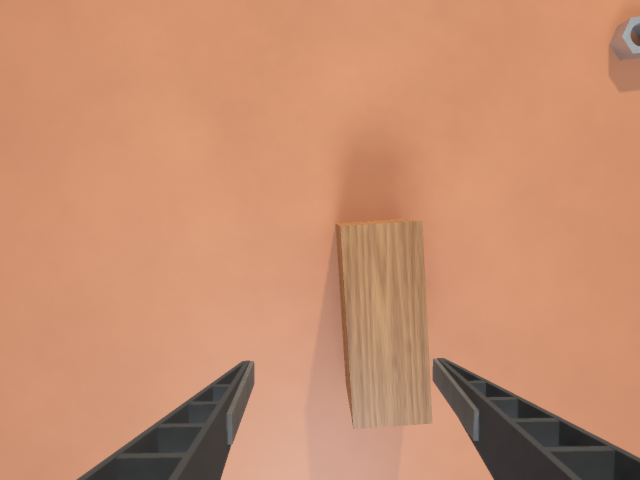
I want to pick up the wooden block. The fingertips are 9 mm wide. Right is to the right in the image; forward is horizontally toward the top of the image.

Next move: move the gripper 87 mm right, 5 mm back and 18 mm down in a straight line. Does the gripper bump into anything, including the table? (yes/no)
no
